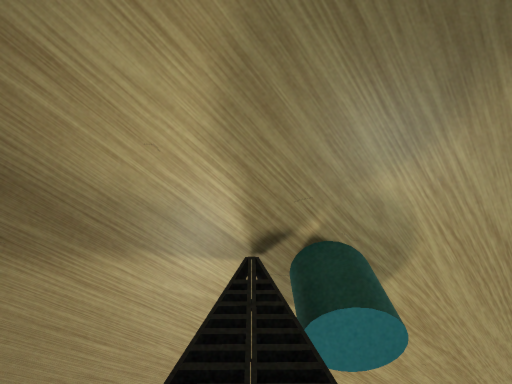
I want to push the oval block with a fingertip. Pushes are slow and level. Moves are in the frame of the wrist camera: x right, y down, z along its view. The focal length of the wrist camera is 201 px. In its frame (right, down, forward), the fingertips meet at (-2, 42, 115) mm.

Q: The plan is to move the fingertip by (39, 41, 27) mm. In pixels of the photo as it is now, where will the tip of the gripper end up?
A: (308, 309)

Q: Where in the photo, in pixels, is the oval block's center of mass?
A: (341, 308)

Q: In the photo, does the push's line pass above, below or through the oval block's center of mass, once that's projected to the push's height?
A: Below it

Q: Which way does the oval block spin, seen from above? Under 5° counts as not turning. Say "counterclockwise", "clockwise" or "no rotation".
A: counterclockwise
